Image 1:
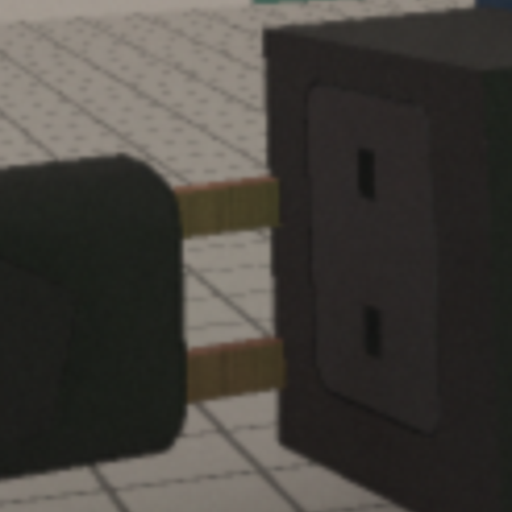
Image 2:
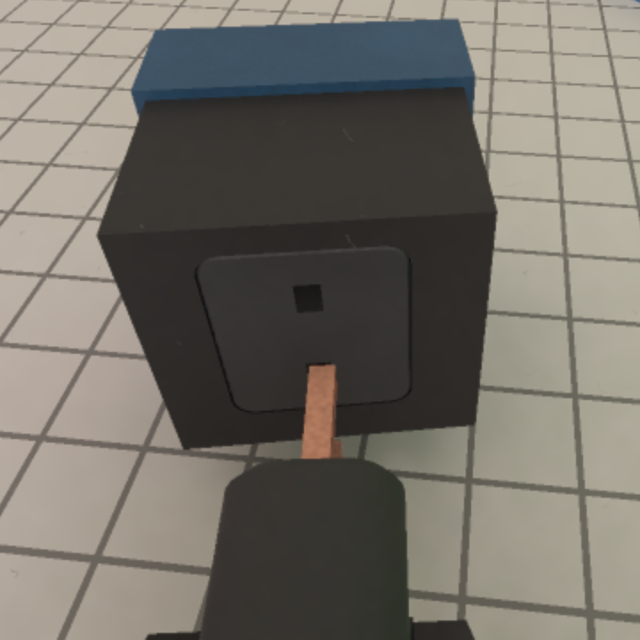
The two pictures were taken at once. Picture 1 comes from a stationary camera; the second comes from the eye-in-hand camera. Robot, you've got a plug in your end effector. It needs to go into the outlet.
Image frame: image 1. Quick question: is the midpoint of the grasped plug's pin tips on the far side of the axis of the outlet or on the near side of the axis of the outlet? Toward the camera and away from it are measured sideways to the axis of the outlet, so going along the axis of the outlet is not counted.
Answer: Near side

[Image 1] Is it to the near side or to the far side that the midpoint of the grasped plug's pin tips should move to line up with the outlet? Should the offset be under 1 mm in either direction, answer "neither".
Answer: Far side

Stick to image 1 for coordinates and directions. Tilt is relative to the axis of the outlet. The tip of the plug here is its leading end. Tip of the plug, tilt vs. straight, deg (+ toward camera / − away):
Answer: 3°

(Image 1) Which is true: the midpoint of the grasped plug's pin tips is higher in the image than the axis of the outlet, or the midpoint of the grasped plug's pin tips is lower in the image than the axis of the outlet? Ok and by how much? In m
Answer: 0.0019 m lower

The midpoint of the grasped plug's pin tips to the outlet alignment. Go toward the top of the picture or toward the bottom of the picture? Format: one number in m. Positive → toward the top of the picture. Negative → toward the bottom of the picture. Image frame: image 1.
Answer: 0.0019

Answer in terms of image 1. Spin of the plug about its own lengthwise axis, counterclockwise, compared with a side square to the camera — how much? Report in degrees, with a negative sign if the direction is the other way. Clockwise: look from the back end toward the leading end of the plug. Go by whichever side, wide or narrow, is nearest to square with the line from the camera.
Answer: -15
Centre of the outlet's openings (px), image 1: (369, 253)
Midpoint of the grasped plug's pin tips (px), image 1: (279, 281)
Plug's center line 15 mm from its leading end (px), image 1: (176, 295)
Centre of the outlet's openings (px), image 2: (314, 338)
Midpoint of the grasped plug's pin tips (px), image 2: (327, 413)
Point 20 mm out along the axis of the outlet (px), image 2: (312, 434)
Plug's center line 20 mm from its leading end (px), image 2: (320, 529)
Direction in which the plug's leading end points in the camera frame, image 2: [-0.05, -0.66, 0.75]
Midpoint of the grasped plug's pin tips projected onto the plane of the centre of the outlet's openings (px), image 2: (328, 342)
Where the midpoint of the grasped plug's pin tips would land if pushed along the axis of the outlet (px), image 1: (378, 265)

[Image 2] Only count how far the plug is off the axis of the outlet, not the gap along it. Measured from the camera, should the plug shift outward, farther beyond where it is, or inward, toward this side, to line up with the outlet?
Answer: Inward
